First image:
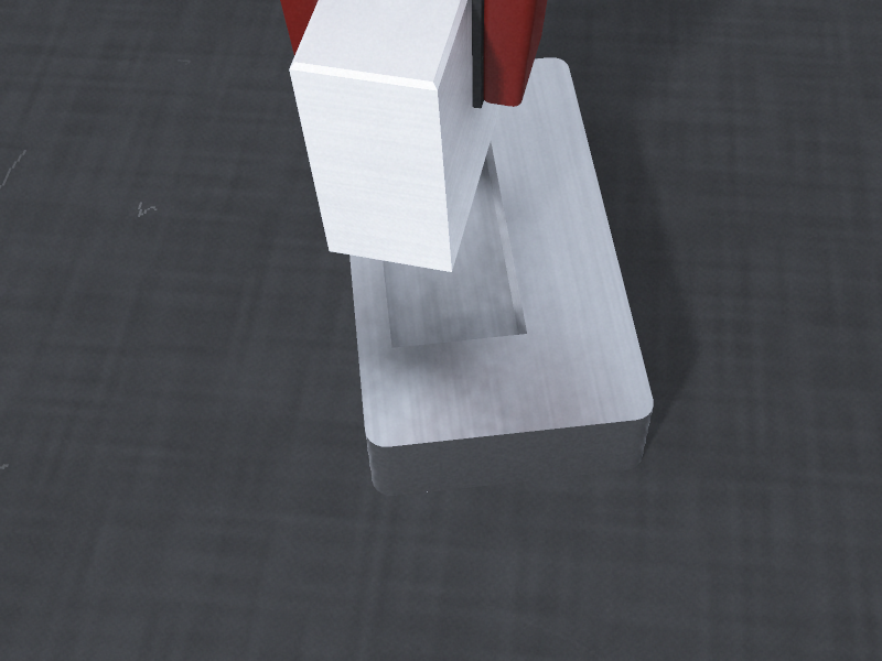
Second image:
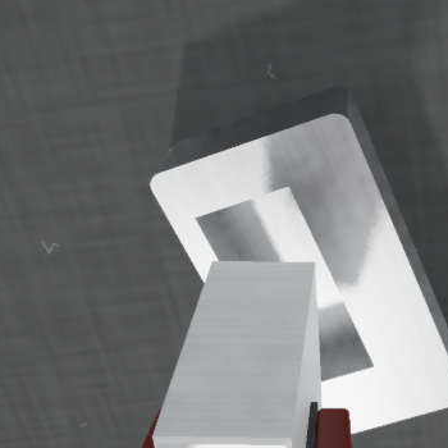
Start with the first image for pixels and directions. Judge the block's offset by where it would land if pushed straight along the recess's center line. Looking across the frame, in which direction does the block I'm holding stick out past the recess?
To the left.
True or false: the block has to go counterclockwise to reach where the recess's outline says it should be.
True.
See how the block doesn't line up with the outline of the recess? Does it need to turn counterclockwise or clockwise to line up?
counterclockwise
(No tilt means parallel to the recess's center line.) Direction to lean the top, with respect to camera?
Away from the camera.
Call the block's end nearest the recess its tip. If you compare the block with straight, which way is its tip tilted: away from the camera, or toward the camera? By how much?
Away from the camera, 3 degrees
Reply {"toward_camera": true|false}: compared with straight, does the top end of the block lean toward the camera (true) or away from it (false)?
{"toward_camera": true}
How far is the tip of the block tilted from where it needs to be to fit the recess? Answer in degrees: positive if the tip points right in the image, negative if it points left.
+2°
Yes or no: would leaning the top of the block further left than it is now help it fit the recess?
no
